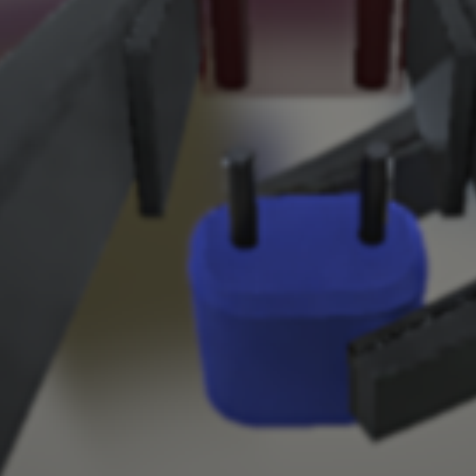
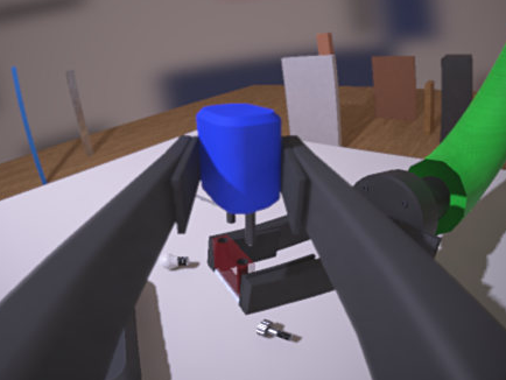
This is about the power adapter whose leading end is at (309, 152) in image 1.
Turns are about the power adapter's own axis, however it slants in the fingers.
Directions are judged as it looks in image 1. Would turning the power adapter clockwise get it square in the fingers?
No
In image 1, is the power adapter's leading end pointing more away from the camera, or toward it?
Toward
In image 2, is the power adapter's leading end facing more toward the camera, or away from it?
Away
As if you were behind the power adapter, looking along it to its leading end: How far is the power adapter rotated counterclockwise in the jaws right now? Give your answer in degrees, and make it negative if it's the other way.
+26
